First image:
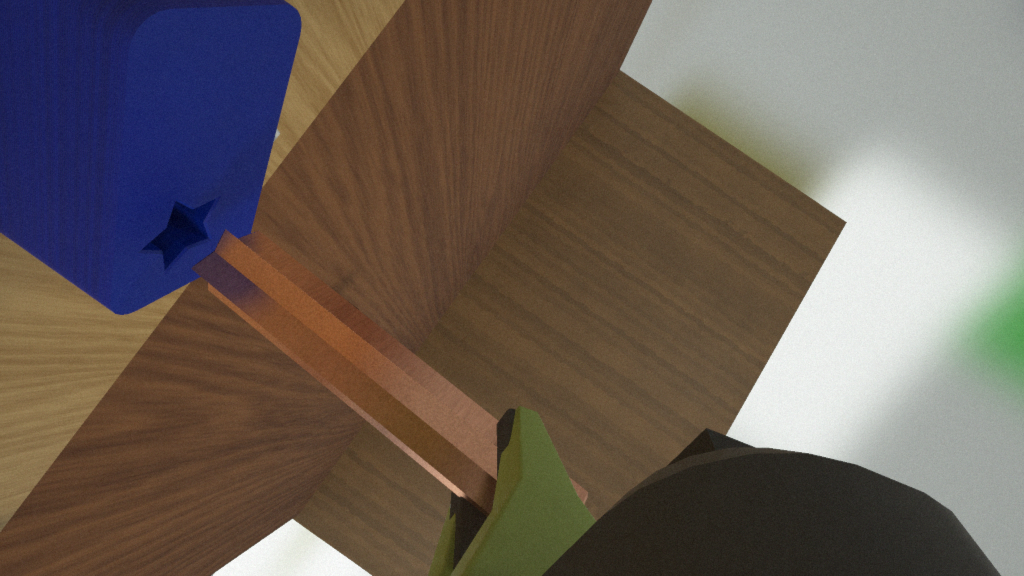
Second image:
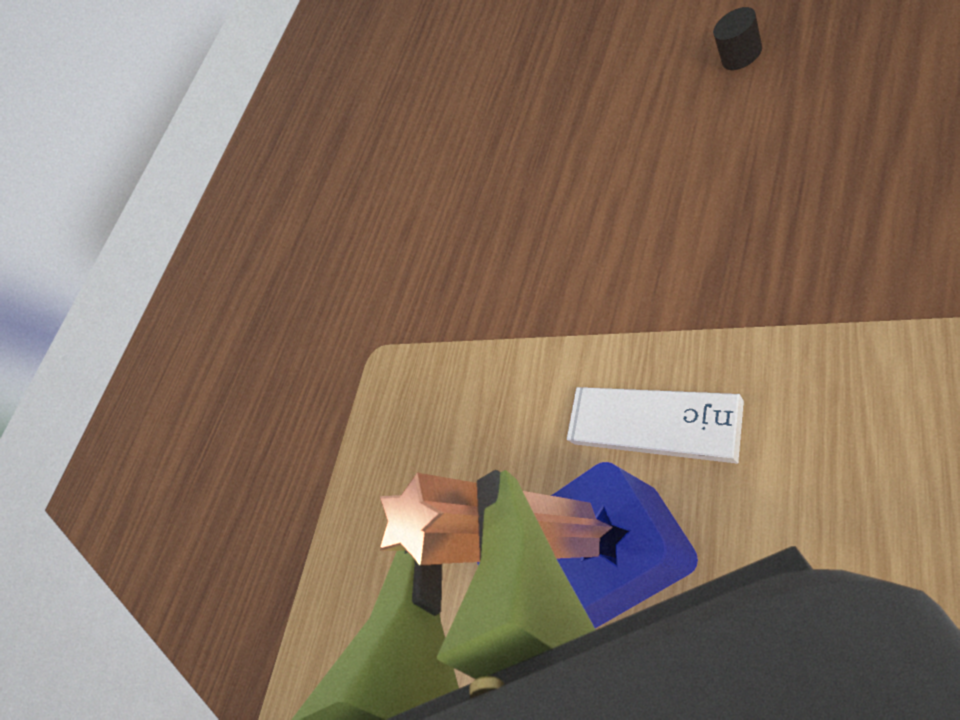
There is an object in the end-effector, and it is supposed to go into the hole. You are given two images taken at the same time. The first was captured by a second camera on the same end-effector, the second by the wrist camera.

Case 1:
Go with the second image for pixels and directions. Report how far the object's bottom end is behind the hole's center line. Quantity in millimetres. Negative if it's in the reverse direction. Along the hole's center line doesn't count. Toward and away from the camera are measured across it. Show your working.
The second image: tip at (587, 530), hole at (600, 536)
The first image: tip at (225, 255), hole at (184, 232)
Let g be the gap along the axis, d the offset away from the second image's camera, and s the offset downward in the second image
s ≈ -1.0 mm
In the second image it looks 5.0 mm out along the axis: 0.39 g + 0.92 d + 0.01 s = 5.0
In the first image it looks 9.5 mm out along the axis: 0.87 g - 0.03 d - 0.49 s = 9.5
Solving: g = 10.4 mm, d = 1.0 mm
Answer: 1.0
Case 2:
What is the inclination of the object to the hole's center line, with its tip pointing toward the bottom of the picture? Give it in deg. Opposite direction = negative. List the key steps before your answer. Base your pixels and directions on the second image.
Tip at (587, 530)
50 mm back along its center line: (519, 525)
If it were straight, that would be at (514, 507)
The difference has a component of 15.6 px toward the bottom of the picture
At about 3.66 px/mm, that's 15.6 / 3.66 = 4.3 mm
Its tail end leans asin(4.3 / 50) = 5° that way, so its tip points toward the top of the picture
Answer: -5
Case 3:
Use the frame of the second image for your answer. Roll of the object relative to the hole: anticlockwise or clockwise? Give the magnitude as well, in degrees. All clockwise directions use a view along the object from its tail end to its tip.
Clockwise, 5°
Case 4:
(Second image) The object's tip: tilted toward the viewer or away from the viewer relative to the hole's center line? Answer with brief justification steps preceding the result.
If it were straight, the object would be seen about 25° from end-on
It's seen about 22° from end-on
Its tail end leans 25 - 22 = 3° toward the viewer, so its tip points away from the viewer
Answer: Away
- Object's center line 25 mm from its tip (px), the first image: (305, 320)
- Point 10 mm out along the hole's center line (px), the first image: (219, 257)
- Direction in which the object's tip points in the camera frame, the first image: [-0.79, -0.60, 0.12]
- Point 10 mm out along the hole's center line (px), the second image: (589, 533)
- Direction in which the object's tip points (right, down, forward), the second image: [0.54, 0.28, 0.79]
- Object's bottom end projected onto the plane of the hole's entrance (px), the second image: (598, 533)
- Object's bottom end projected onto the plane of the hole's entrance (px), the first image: (189, 230)
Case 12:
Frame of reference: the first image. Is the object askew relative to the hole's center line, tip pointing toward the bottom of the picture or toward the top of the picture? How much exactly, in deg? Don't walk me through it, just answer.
Up, 4°
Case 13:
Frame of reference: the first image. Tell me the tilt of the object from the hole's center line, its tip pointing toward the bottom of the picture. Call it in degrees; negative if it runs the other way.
-4
